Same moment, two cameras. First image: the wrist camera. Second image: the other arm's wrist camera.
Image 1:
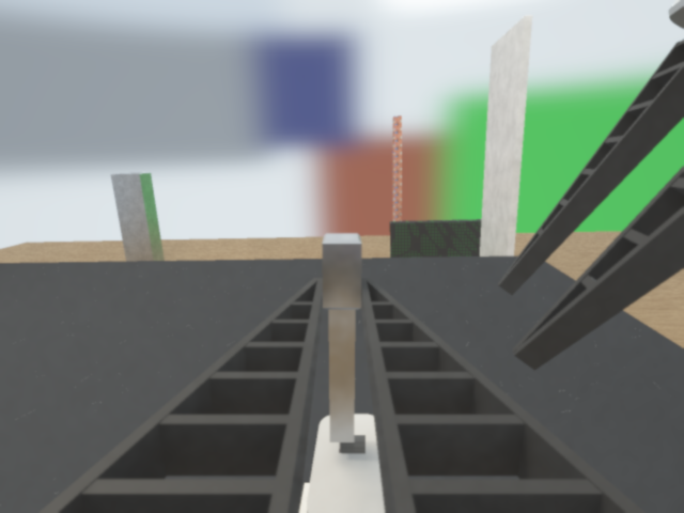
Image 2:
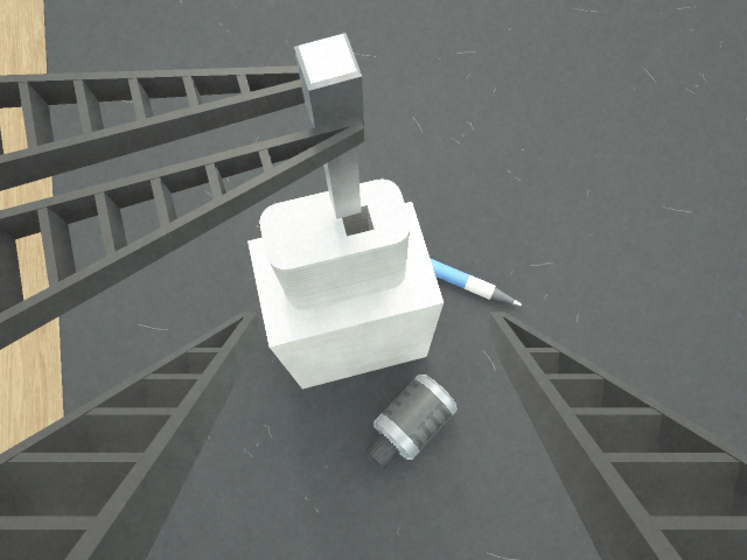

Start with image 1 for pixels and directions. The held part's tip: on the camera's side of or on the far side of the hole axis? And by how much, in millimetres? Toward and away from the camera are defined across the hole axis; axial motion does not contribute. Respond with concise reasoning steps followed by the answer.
Image 1: bottom at [341, 434], hole at [352, 443]
Image 2: bottom at [345, 204], hole at [357, 220]
Let g be the gap along the axis, d the offset away from image 1's camera, and s the offset to the right in image 1
s ≈ -3.9 mm
In image 1 it looks 3.5 mm out along the axis: 0.76 g + 0.65 d + 0.01 s = 3.5
In image 2 it looks -3.6 mm across the axis (right is positive): 0.98 d + 0.22 s = -3.6
Solving: g = 7.0 mm, d = -2.8 mm
Final answer: Camera's side, 2.8 mm

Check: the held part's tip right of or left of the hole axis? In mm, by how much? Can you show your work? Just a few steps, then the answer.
Bottom at [341, 434], hole at [352, 443]
Gap along the axis ≈ 6.9 mm
Pushed straight in, it lands at [342, 449]
Its miss has a component of 10.1 px left
Scale that way ≈ 2.59 px/mm
Offset = 10.1 / 2.59 = 3.9 mm
Final answer: Left, 3.9 mm

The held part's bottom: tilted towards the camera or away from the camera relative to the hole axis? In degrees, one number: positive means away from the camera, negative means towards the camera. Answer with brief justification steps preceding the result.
If it were straight, the held part would be seen about 51° from end-on
It's seen about 51° from end-on
Its top leans 51 - 51 = 0°
Final answer: 0
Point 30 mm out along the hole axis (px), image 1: [350, 375]
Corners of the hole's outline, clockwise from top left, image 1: [340, 434], [365, 434], [365, 453], [338, 453]
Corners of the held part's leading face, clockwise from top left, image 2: [329, 197], [353, 190], [361, 212], [336, 219]
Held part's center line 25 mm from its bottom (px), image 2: [341, 169]
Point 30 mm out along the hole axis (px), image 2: [353, 178]
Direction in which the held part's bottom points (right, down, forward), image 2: [0.01, 0.31, 0.95]
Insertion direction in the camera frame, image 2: [0.02, 0.34, 0.94]
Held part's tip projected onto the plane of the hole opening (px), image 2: [346, 213]
